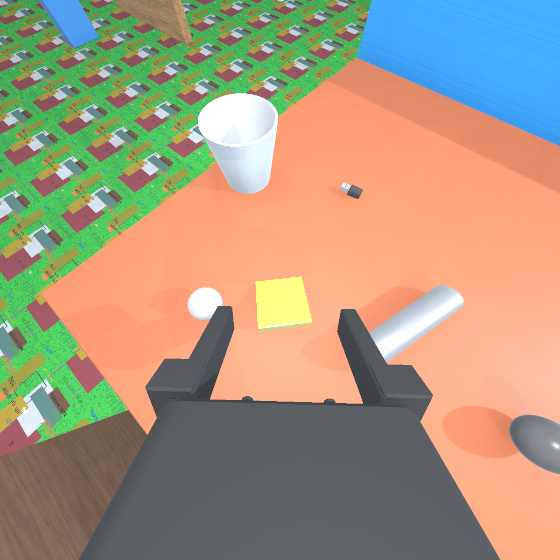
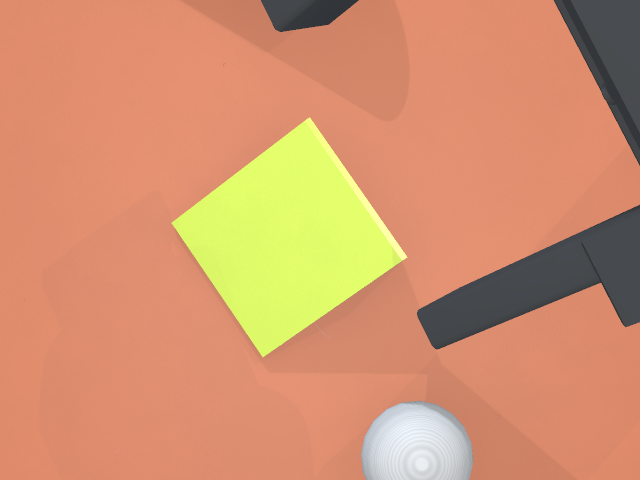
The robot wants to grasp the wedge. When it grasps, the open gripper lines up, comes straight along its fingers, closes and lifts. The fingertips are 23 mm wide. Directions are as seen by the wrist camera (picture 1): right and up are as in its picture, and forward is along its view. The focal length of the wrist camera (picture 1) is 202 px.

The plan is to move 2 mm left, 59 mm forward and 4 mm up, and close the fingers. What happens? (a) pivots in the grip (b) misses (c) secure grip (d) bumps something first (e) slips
c

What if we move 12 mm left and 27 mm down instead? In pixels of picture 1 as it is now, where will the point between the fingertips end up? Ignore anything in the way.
[270, 352]

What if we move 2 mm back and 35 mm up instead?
[286, 274]
